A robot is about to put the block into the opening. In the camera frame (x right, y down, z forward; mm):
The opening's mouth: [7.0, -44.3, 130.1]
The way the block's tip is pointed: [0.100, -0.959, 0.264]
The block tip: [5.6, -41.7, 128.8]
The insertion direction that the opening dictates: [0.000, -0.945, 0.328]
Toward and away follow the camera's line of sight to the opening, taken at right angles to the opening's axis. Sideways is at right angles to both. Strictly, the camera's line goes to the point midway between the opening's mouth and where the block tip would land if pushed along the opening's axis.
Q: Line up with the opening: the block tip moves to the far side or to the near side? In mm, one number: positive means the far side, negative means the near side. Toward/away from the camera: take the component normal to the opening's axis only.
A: 0.5

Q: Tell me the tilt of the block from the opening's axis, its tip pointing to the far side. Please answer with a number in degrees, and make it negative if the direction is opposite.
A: -3.4

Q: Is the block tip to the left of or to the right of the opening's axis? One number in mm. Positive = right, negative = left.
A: -1.4

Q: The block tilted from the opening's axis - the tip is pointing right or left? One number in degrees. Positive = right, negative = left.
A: 6.0
